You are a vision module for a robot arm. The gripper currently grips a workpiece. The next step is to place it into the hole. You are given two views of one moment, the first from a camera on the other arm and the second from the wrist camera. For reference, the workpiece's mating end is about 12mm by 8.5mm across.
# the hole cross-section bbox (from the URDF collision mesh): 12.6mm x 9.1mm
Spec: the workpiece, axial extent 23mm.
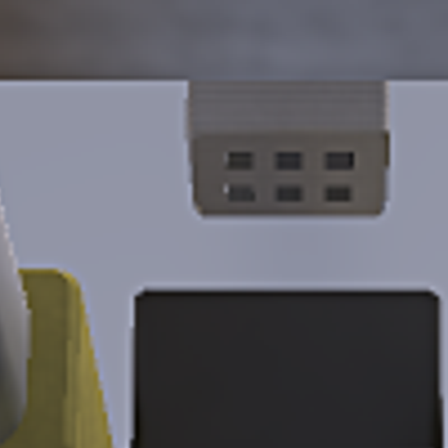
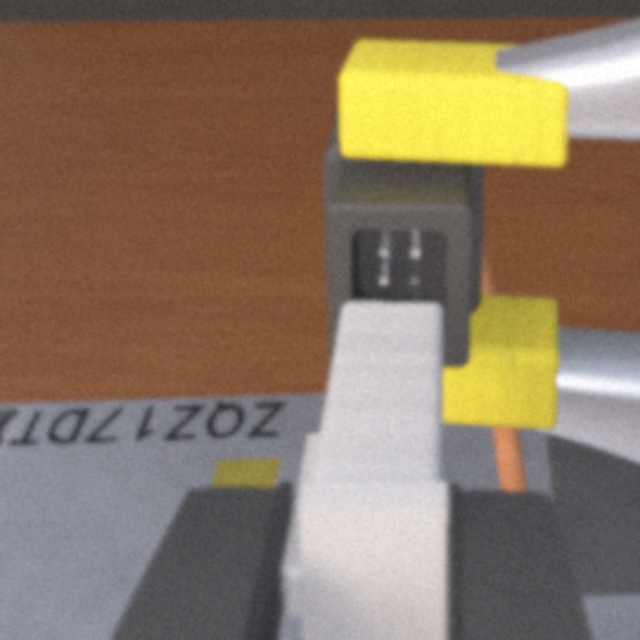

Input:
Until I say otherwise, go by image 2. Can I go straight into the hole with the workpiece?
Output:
Yes. It's lined up and straight, so slide it straight in.
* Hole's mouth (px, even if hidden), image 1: [288, 350]
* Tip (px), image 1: [289, 178]
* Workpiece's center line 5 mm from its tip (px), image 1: [289, 104]
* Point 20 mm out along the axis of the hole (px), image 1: [289, 51]
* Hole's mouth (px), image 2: [399, 290]
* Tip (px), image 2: [392, 364]
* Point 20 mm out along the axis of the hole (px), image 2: [387, 435]
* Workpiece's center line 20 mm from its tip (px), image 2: [377, 554]
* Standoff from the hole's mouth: 11.4 mm
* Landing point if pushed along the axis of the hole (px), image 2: [399, 290]
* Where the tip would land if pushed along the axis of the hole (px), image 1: [288, 350]

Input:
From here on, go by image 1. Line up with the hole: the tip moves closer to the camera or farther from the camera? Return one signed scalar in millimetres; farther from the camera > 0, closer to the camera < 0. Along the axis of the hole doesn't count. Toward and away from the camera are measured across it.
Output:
0.0
